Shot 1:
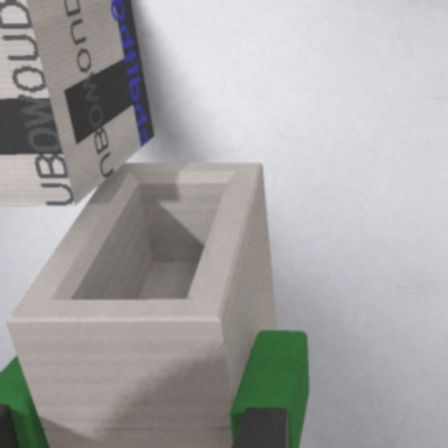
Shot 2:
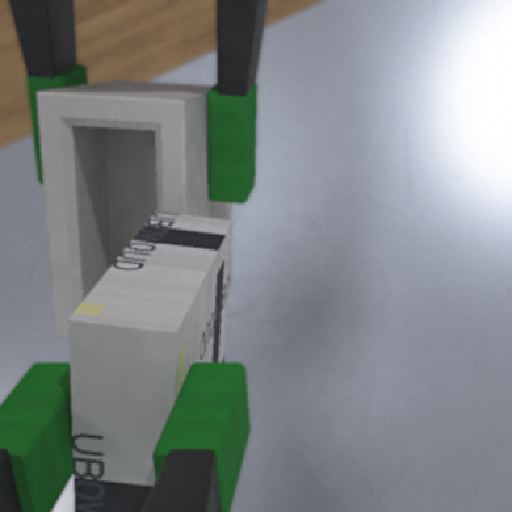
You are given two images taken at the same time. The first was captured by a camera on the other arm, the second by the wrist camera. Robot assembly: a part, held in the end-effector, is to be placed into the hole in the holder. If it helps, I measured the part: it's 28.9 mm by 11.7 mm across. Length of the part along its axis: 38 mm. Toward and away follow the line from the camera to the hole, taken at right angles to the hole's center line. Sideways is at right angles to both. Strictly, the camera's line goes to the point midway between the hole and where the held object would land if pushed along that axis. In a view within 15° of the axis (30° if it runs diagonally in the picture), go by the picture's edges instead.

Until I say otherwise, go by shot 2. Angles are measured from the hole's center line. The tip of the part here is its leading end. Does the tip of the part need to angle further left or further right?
Further right

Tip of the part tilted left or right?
Left

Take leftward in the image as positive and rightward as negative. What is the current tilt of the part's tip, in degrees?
2°

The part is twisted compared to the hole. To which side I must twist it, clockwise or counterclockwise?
Counterclockwise

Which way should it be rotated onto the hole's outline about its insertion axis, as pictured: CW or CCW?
CCW

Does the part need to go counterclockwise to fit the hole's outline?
Yes

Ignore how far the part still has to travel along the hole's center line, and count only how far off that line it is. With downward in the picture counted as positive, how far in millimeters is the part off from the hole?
+11.6 mm

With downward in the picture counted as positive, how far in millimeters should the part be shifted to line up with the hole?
-11.6 mm

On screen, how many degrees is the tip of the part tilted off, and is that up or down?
6°, up

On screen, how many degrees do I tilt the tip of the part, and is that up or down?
6°, down

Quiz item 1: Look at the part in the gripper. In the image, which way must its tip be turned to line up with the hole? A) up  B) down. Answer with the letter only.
B

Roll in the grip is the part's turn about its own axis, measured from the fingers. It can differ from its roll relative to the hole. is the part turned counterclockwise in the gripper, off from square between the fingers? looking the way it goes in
no

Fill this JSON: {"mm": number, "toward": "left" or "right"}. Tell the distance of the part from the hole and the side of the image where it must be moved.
{"mm": 12.2, "toward": "left"}

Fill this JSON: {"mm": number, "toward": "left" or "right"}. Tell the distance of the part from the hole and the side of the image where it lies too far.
{"mm": 12.2, "toward": "right"}
